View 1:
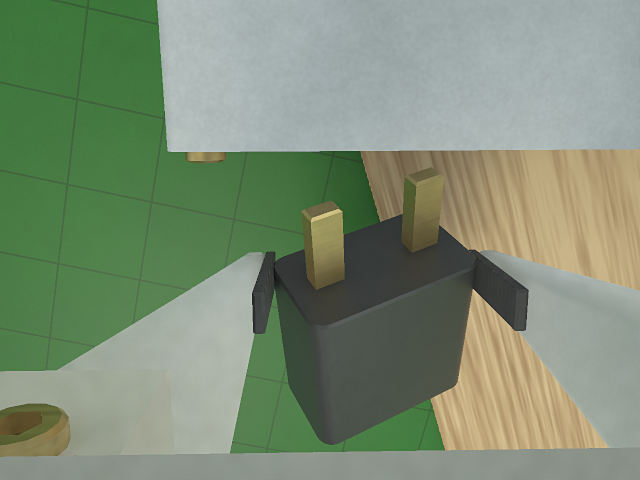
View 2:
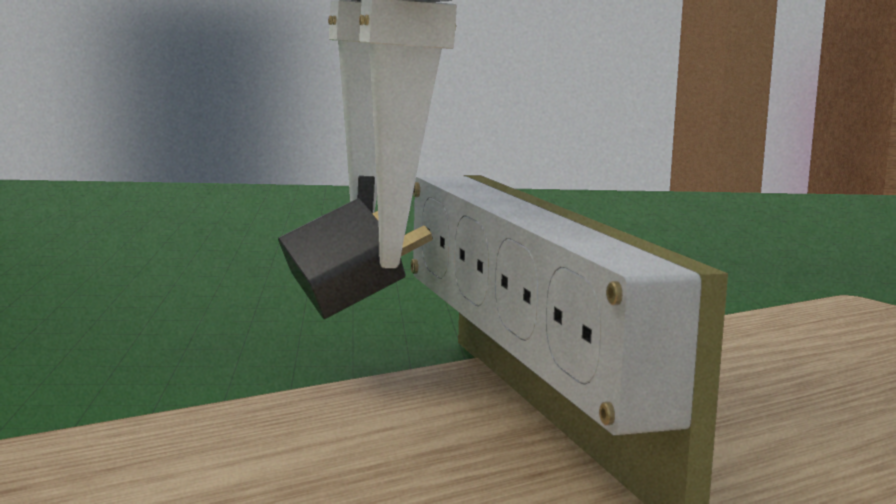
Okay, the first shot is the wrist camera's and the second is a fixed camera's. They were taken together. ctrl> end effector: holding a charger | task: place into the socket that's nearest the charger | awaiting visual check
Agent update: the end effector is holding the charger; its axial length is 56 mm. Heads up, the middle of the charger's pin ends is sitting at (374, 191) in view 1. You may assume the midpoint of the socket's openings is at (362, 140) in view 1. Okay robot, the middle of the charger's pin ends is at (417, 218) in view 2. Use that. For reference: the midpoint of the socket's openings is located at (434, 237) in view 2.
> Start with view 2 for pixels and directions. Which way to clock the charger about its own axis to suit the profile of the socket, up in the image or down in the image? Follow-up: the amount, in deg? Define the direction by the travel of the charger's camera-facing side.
25° up

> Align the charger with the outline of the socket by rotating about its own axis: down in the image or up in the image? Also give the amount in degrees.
25° up

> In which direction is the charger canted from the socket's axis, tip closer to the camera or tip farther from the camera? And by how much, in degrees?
1° closer

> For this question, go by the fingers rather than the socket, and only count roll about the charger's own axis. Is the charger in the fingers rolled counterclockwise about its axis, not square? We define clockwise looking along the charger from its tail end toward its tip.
No

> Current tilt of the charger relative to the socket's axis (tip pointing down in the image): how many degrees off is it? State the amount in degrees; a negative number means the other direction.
-25

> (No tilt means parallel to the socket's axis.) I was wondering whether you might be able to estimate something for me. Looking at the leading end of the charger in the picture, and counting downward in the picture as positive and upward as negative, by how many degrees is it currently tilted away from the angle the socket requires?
-25°

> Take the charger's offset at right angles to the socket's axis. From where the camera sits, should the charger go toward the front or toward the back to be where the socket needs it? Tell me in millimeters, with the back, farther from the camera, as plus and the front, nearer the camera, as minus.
+3.2 mm

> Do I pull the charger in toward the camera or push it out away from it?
Push it out away from the camera, 3.2 mm.
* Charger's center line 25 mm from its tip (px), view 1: (373, 289)
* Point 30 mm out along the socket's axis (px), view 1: (360, 286)
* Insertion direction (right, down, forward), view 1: [0.00, -0.97, -0.24]
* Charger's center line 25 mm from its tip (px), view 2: (366, 245)
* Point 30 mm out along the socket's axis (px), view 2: (367, 239)
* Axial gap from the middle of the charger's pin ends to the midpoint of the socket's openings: 8.6 mm
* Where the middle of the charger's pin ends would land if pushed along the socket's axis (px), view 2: (436, 218)
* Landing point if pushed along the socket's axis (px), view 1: (375, 144)
